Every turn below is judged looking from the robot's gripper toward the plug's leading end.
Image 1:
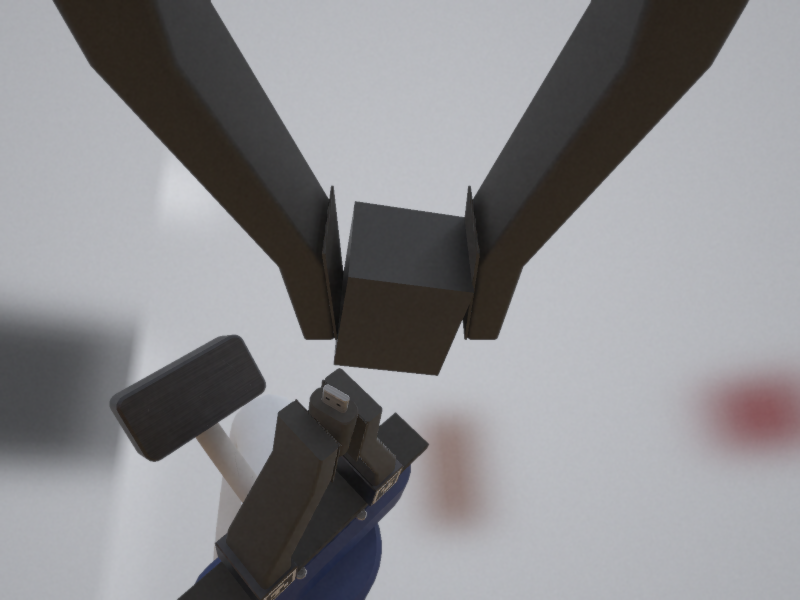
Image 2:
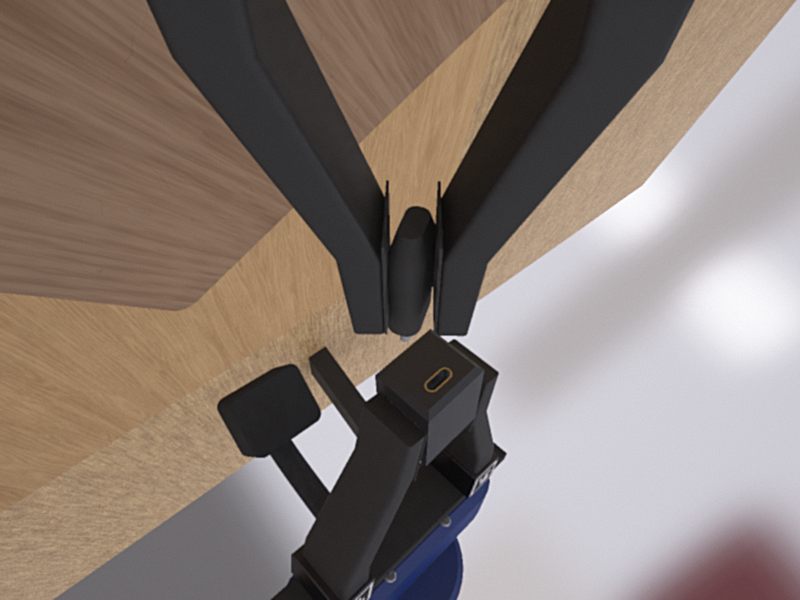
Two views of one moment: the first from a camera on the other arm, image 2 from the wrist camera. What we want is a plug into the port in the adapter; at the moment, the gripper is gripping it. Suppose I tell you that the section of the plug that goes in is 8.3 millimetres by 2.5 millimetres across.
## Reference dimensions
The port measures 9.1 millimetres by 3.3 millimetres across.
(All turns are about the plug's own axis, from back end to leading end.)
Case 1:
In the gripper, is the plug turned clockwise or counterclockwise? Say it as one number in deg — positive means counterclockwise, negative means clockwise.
-17
